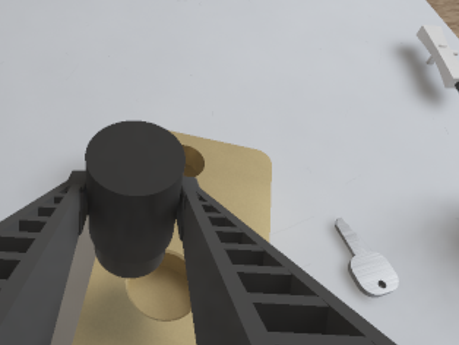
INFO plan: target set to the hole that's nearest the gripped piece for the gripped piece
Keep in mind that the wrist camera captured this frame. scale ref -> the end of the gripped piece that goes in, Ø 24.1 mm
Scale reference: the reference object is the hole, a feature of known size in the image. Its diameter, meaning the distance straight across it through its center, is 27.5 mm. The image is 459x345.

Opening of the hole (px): [163, 283]
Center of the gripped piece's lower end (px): [130, 247]
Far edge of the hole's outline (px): [171, 252]
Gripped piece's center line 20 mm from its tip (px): [132, 214]
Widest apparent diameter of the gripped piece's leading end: 67 px
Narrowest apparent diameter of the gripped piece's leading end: 58 px
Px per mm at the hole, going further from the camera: 2.4
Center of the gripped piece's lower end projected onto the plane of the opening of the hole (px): [123, 280]
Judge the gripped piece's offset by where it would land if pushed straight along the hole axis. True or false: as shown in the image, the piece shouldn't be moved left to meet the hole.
True
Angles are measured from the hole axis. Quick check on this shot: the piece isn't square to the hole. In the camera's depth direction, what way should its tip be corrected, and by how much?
Away from the camera, 3°
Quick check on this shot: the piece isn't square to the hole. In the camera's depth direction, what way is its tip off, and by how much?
Toward the camera, 3°
